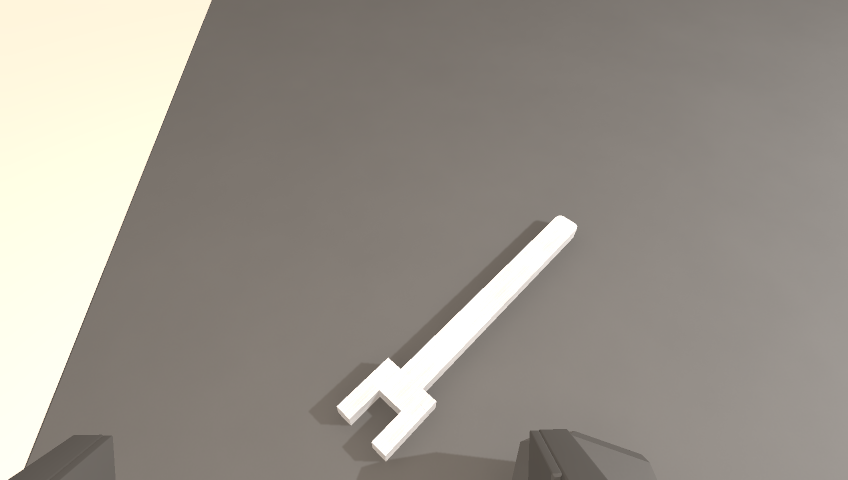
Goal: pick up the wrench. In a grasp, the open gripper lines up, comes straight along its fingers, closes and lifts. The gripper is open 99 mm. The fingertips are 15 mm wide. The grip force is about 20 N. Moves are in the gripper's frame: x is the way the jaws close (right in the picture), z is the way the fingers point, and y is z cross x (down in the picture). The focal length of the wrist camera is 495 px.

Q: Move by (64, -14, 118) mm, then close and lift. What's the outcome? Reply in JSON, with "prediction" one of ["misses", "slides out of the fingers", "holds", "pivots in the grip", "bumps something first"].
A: {"prediction": "misses"}

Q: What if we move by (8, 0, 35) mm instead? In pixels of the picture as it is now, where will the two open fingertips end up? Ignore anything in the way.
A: (207, 401) and (526, 398)

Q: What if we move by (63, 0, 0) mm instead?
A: (382, 460) and (779, 455)

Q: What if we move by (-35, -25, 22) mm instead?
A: (25, 337) and (387, 335)
